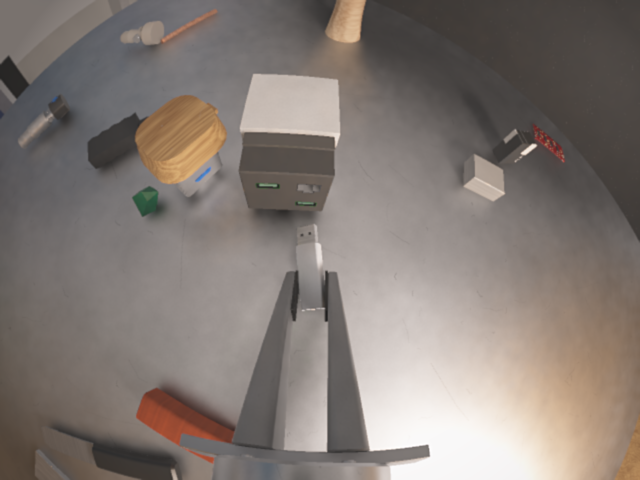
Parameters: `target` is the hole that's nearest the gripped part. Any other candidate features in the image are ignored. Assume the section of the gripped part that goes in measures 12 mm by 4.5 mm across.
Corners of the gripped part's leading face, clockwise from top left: (296, 227), (314, 223), (316, 225), (299, 229)
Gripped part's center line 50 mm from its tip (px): (313, 307)
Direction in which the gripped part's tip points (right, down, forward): [-0.11, -0.96, 0.25]
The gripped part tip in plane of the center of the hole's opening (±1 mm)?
No
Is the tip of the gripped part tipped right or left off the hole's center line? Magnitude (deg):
Left, 6 deg
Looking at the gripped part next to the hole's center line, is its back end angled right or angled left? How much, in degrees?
Right, 6 deg
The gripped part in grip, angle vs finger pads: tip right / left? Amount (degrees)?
Left, 6 deg
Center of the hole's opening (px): (305, 204)
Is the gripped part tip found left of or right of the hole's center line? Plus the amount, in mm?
Right, 0.9 mm
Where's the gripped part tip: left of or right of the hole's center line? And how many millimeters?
Right, 0.9 mm
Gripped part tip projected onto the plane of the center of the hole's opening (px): (306, 207)
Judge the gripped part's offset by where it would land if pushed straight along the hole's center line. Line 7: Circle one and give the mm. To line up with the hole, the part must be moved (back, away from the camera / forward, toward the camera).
Forward, toward the camera, 5.9 mm
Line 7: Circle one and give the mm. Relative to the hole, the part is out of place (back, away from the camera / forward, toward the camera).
Back, away from the camera, 5.9 mm
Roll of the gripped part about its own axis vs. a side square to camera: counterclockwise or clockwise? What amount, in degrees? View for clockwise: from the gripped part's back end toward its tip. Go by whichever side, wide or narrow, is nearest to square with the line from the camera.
Counterclockwise, 22 deg
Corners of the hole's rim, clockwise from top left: (295, 201), (316, 202), (315, 206), (295, 205)
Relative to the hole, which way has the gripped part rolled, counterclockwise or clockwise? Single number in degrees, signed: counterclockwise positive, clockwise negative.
29
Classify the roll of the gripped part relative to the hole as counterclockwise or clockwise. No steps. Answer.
Counterclockwise
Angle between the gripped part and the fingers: 36 deg
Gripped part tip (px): (306, 226)
